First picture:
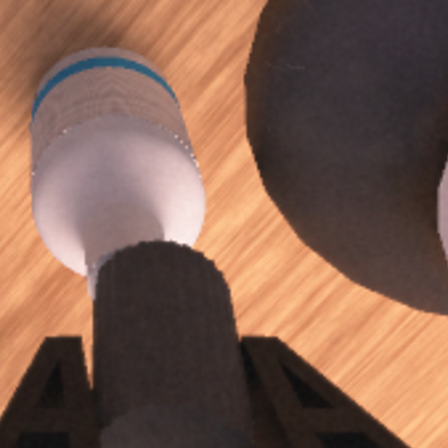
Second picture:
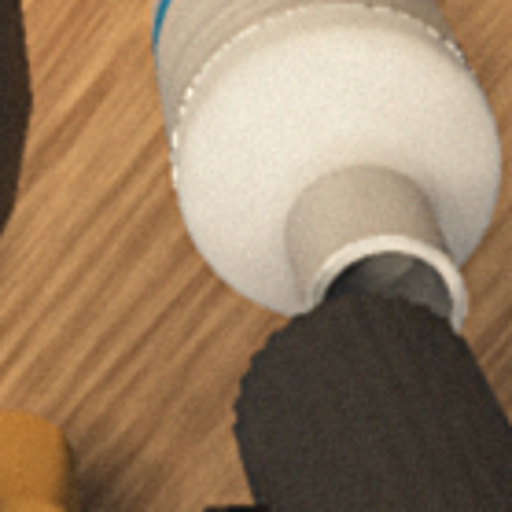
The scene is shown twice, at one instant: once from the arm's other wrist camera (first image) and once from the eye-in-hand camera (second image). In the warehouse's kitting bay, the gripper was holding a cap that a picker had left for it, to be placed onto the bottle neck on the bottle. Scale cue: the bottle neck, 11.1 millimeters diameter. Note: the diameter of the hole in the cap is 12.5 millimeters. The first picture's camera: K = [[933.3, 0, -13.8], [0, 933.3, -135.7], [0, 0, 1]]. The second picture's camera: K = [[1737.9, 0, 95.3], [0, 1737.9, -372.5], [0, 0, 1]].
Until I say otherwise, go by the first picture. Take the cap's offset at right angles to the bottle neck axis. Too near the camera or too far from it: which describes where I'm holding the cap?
Too near the camera.
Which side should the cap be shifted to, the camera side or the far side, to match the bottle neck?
The far side, 2.1 mm.
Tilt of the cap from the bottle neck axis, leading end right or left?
right
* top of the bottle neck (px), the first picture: [130, 284]
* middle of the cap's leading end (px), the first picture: [161, 299]
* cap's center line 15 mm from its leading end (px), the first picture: [168, 396]
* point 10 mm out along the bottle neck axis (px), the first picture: [139, 341]
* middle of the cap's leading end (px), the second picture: [356, 405]
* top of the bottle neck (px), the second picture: [386, 310]
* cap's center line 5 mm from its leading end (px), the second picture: [379, 458]
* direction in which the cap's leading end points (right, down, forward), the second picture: [-0.13, -0.23, 0.96]
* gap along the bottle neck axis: 6.0 mm
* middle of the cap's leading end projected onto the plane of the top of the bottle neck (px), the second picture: [340, 346]
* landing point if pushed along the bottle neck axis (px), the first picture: [155, 266]
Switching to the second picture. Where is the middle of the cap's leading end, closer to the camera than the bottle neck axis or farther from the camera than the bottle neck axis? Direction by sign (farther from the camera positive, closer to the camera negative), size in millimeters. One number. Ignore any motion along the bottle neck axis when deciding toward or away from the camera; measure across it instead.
+1.7
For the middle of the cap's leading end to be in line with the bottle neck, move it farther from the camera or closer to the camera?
closer
